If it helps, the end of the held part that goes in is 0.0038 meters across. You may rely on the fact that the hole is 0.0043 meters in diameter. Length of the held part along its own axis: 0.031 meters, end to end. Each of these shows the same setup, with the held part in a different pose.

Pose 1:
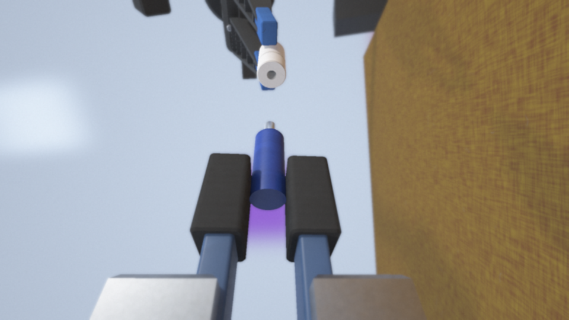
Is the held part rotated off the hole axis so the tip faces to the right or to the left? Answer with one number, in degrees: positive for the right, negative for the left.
0

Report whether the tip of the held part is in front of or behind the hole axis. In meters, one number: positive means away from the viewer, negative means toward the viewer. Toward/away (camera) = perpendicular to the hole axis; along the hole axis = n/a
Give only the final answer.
0.0000

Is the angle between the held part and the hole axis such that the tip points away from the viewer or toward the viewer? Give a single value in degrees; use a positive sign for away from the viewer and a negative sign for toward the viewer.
0

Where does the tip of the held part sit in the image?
(270, 125)

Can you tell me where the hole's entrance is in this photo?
(271, 75)

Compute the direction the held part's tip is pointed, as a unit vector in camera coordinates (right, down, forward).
[-0.02, -0.71, 0.71]

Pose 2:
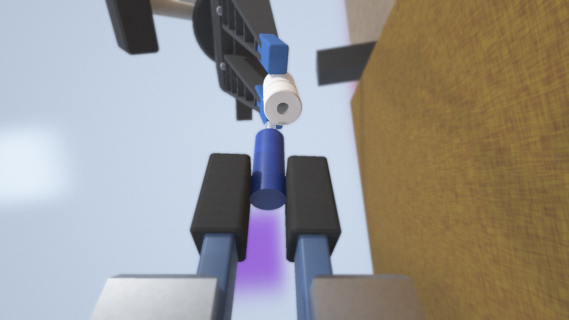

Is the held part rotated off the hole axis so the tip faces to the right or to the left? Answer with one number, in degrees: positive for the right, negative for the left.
4

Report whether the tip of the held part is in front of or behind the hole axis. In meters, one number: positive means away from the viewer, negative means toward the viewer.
0.0044

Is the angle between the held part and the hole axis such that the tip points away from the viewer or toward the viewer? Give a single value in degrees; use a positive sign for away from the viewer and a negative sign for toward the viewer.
-10

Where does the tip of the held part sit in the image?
(270, 125)

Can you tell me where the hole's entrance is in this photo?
(283, 108)

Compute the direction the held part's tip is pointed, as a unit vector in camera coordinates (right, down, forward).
[-0.02, -0.71, 0.71]

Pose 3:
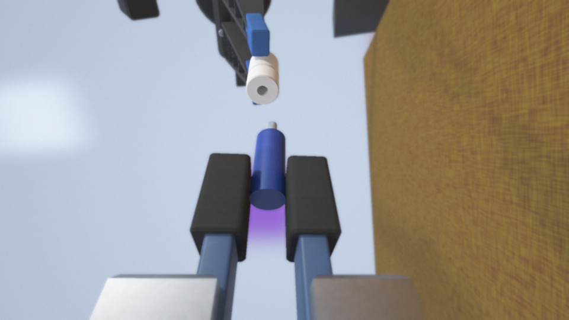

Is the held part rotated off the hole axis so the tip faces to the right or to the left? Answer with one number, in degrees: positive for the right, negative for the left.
1

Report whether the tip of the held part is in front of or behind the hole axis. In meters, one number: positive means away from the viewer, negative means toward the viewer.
0.0014

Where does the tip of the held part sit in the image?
(272, 125)

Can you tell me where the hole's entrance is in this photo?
(262, 90)

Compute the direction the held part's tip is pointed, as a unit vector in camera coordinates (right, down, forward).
[0.00, -0.71, 0.71]

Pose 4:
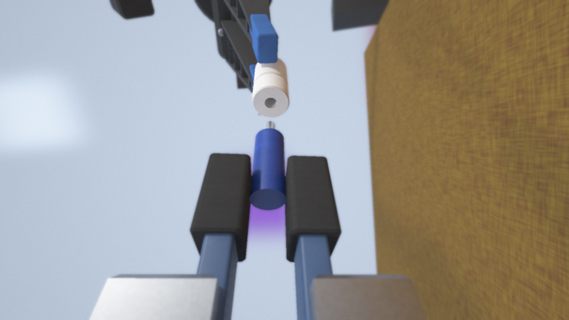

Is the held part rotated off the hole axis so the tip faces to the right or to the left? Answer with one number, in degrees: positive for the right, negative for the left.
1

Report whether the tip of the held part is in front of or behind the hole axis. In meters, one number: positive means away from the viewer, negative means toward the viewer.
0.0041

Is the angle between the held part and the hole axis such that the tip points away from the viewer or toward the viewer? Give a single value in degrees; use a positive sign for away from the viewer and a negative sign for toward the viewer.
1

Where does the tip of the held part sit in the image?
(270, 125)

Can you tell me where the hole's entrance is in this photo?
(270, 103)

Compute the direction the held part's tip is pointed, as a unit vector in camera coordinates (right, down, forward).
[-0.02, -0.71, 0.71]

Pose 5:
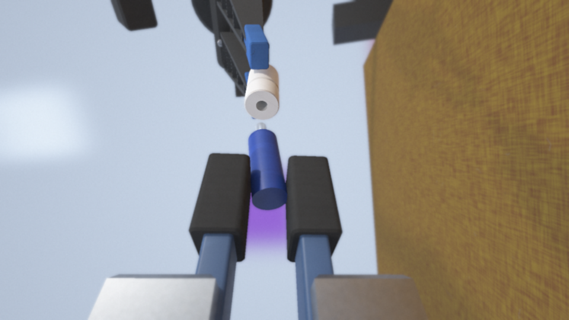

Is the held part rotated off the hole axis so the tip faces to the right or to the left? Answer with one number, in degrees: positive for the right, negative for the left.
-7

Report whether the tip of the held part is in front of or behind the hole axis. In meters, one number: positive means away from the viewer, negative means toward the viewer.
0.0013

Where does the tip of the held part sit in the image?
(260, 126)

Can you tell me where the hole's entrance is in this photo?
(261, 105)

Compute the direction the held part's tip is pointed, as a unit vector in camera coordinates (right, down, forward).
[-0.14, -0.69, 0.71]

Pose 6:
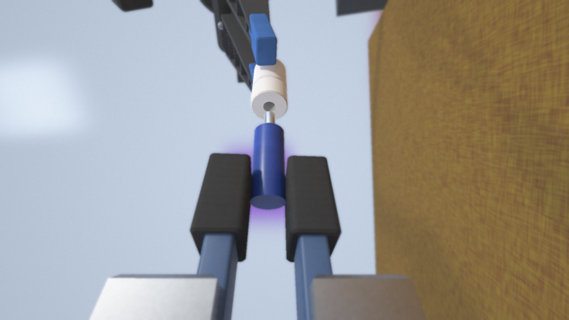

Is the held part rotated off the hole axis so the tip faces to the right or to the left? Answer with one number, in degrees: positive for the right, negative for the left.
0

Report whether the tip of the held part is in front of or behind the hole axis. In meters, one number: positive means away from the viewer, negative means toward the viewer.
-0.0018

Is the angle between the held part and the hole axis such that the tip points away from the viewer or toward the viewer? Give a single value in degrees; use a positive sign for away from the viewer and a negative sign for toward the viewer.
-7

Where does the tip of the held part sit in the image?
(269, 115)

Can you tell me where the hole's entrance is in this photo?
(269, 106)

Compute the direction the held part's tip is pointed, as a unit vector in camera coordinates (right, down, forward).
[-0.02, -0.83, 0.56]

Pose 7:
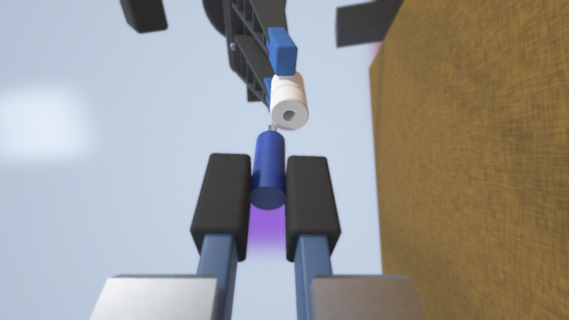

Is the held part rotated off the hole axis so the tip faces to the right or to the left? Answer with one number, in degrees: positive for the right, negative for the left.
0

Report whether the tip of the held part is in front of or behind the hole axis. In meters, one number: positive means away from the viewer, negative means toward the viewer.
0.0044

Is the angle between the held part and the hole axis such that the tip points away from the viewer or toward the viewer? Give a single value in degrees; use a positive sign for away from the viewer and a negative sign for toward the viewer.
2

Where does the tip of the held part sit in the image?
(271, 129)

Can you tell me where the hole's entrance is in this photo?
(289, 116)

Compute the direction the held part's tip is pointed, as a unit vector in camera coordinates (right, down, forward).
[-0.01, -0.66, 0.75]

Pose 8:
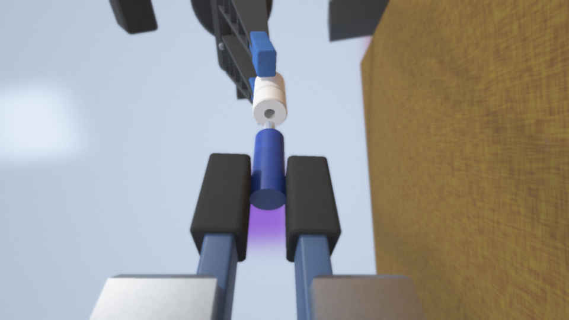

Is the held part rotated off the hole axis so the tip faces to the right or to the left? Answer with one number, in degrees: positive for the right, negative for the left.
1

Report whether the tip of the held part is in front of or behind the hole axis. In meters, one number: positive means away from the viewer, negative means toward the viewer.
-0.0018

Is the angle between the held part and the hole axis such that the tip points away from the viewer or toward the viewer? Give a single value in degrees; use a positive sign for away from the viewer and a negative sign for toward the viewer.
-1

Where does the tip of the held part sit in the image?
(270, 125)

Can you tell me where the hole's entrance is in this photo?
(269, 113)

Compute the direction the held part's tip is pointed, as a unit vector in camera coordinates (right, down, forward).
[-0.02, -0.71, 0.71]
